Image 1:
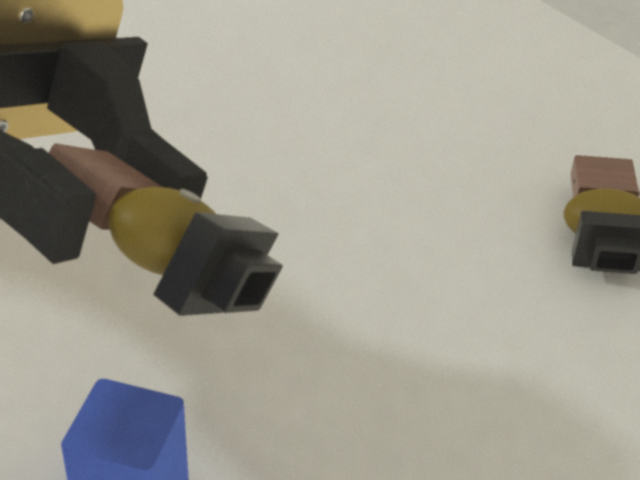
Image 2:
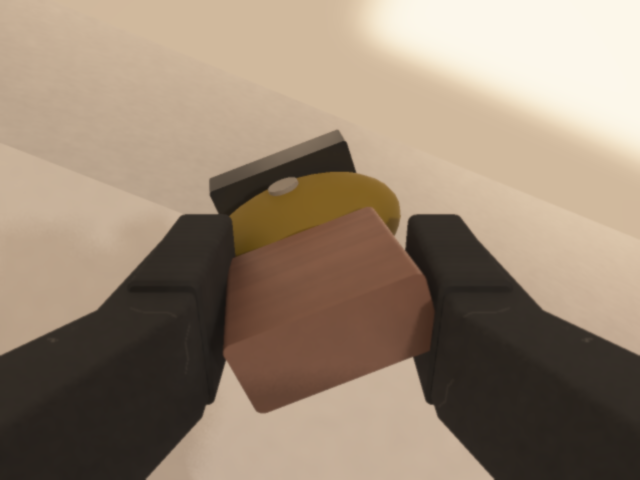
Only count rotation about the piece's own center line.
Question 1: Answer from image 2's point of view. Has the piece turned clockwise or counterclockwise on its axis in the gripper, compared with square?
Counterclockwise
